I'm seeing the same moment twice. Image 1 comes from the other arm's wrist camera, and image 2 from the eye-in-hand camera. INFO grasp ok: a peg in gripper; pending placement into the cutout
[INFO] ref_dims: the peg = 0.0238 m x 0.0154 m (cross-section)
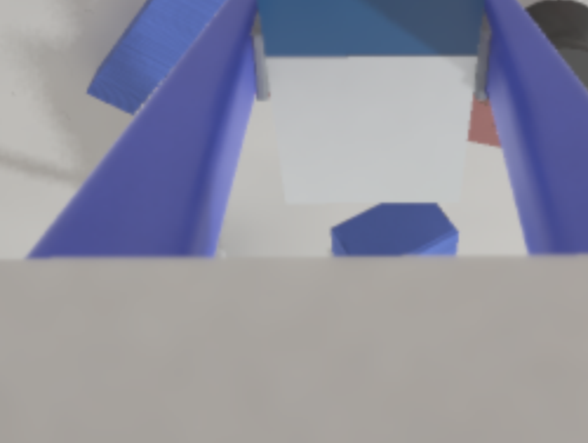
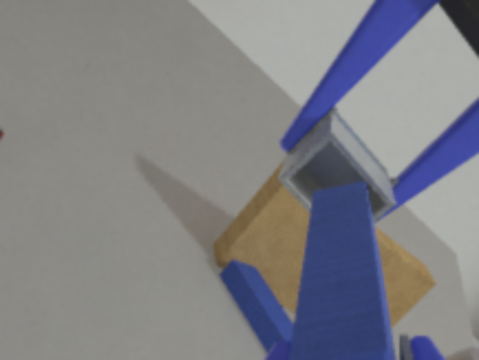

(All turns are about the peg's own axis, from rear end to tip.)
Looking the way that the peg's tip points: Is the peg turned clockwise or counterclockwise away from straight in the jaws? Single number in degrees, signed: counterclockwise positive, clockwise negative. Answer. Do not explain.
10
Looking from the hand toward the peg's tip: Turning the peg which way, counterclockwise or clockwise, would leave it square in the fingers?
clockwise
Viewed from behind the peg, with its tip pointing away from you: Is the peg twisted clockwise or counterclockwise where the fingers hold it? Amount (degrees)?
counterclockwise, 10 deg
